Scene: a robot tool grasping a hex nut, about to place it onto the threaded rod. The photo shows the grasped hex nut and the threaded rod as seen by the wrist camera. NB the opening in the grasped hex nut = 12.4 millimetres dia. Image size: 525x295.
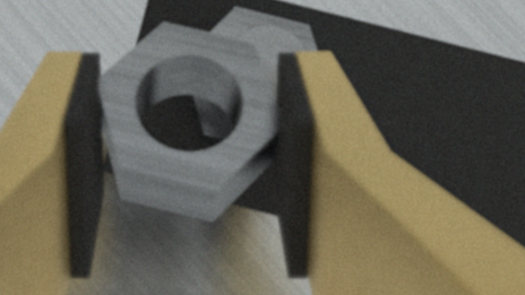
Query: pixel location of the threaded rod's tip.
(268, 65)
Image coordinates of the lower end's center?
(186, 139)
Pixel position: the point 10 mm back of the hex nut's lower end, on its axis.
(189, 102)
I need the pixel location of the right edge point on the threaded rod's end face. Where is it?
(311, 65)
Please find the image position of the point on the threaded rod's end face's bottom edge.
(269, 108)
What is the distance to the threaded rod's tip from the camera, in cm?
12.7 cm
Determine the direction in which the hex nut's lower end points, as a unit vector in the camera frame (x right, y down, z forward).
[-0.03, 0.54, 0.84]
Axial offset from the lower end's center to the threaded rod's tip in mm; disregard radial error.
Can't tell exactly when looking along the axis: about 0 to 13 mm. A side view would help.
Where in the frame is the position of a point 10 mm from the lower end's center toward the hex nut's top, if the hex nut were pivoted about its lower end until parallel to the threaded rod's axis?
(190, 131)
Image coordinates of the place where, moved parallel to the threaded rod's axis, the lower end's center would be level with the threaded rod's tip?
(184, 143)
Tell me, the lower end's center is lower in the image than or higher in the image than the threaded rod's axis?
Lower
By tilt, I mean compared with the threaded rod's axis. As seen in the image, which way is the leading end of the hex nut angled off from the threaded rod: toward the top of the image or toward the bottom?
bottom
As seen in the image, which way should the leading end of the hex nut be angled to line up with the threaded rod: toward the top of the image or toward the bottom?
top
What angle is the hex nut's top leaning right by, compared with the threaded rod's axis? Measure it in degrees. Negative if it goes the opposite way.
-1
